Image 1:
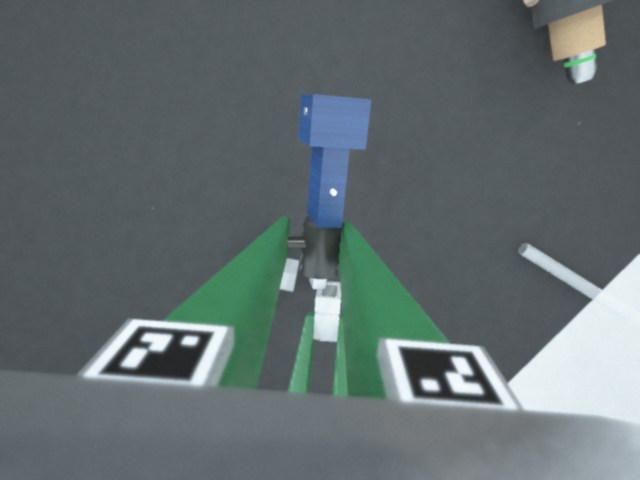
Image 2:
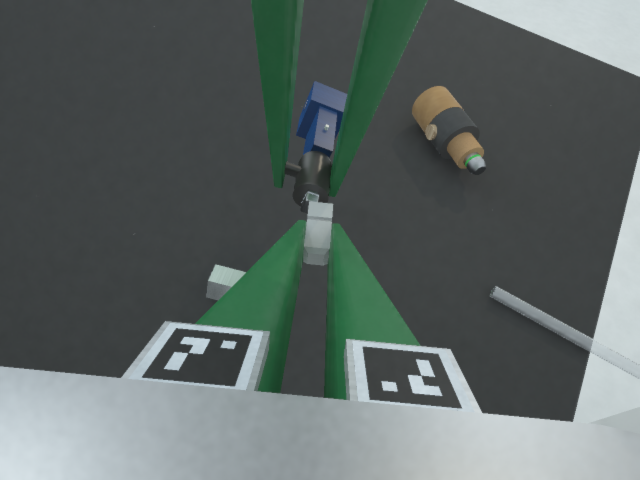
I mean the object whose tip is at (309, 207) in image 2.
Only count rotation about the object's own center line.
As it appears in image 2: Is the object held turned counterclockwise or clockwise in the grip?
clockwise
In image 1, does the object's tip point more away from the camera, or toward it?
away
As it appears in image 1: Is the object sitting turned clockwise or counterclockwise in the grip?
counterclockwise
